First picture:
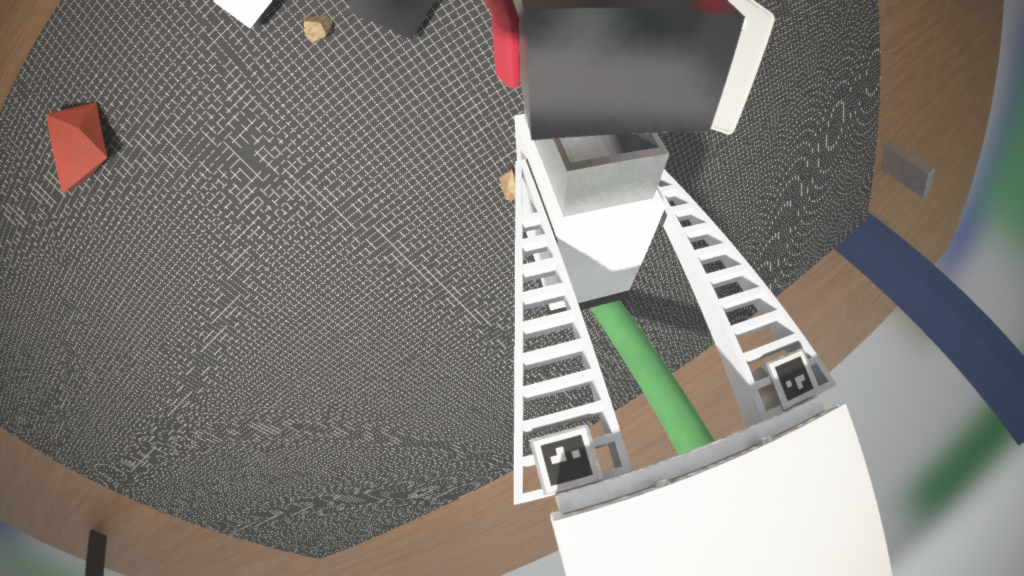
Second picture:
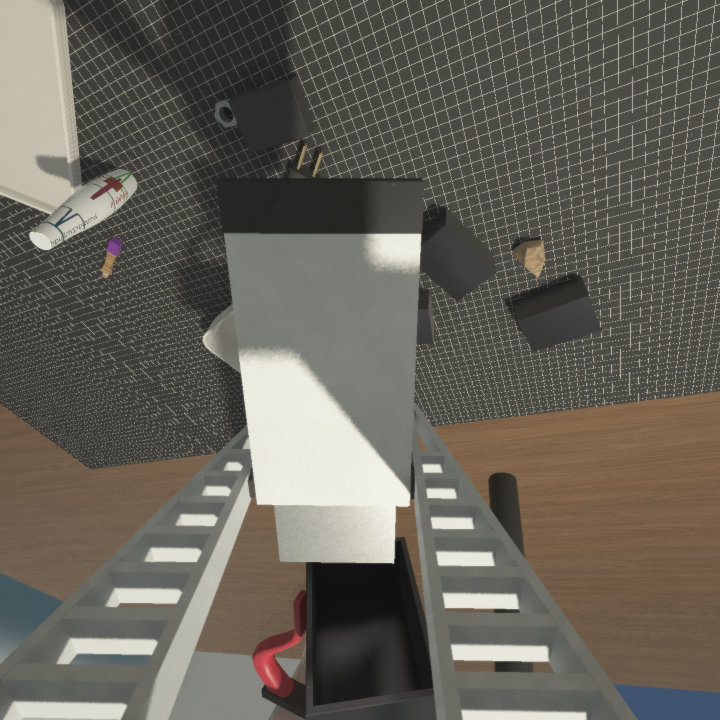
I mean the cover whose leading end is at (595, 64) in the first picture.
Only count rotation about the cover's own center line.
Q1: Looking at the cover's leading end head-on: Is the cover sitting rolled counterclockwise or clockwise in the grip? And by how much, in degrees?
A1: 30 degrees counterclockwise
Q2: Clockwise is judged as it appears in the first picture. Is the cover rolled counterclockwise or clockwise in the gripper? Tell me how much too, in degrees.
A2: 30 degrees clockwise
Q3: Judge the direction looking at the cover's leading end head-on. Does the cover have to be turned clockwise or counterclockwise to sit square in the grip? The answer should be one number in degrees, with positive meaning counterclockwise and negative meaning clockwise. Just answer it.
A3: -30
